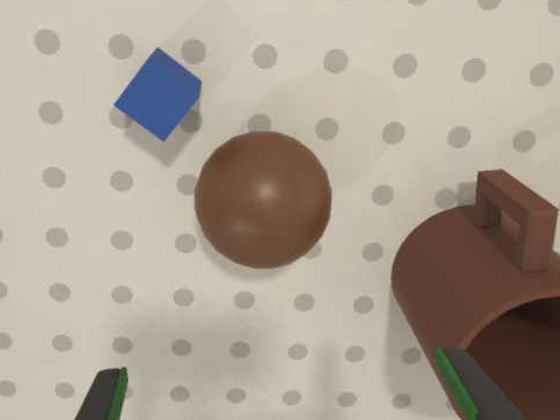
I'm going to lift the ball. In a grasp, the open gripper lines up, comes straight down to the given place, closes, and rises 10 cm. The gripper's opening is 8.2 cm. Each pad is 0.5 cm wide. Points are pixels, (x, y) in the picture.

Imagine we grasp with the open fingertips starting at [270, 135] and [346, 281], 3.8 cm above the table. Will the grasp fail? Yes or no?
Yes
